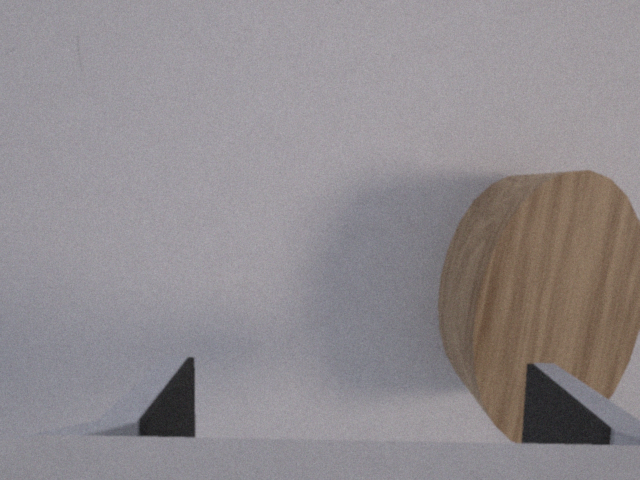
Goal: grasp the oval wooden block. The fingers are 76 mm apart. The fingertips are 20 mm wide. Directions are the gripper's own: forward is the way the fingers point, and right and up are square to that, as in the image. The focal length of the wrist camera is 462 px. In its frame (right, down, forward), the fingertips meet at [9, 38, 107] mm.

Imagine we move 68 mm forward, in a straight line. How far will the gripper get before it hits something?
About 16 mm
